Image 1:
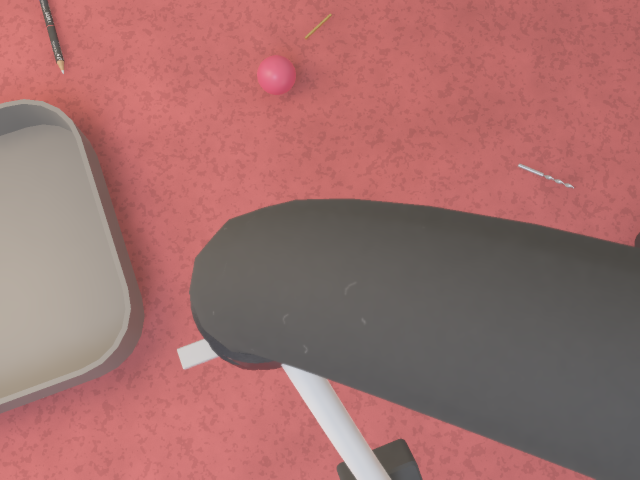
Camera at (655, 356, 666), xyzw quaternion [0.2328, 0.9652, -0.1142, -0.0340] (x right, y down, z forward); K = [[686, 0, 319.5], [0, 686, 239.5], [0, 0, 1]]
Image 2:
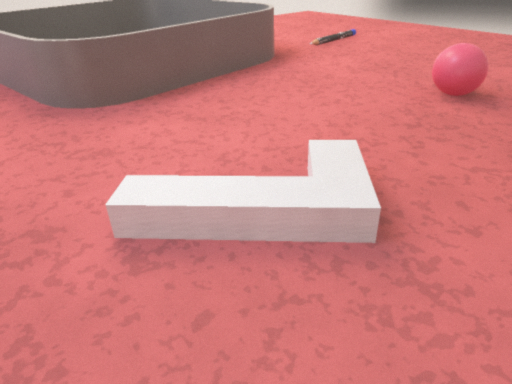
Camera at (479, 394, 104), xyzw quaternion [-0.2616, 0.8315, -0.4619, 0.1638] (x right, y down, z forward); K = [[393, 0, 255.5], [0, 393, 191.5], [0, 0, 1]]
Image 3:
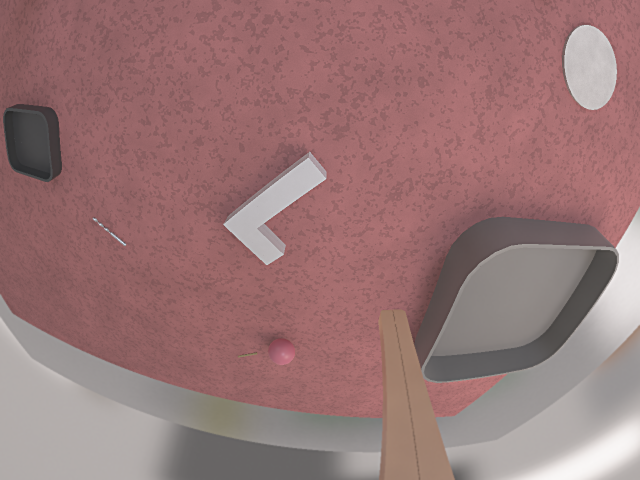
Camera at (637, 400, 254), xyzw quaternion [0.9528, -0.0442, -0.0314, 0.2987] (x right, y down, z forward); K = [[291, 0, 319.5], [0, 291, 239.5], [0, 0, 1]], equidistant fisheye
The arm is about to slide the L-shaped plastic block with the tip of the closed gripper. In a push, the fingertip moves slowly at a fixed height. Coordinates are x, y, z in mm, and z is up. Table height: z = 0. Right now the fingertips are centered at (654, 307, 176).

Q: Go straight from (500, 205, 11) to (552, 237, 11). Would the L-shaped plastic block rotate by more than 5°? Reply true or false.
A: true
